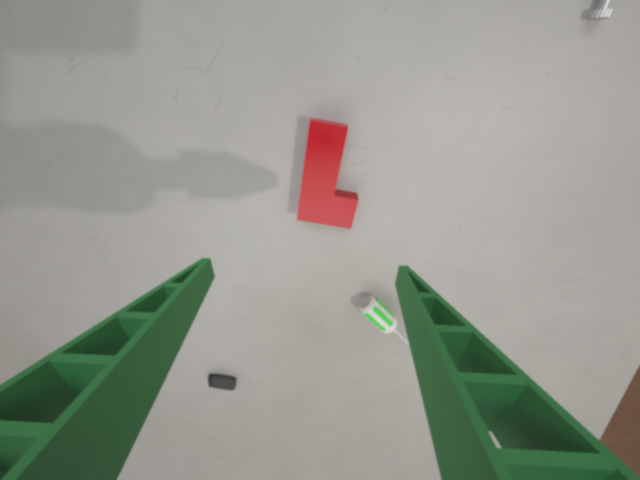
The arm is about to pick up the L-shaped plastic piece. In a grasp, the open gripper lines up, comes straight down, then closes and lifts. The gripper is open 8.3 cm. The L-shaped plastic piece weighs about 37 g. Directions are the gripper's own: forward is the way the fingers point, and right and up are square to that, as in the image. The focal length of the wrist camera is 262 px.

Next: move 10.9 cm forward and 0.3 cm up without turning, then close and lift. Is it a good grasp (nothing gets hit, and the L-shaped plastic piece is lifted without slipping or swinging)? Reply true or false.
true

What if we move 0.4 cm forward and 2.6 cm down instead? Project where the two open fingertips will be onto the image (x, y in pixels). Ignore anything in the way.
[225, 301] and [386, 308]

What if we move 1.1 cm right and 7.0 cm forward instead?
[269, 205] and [392, 209]
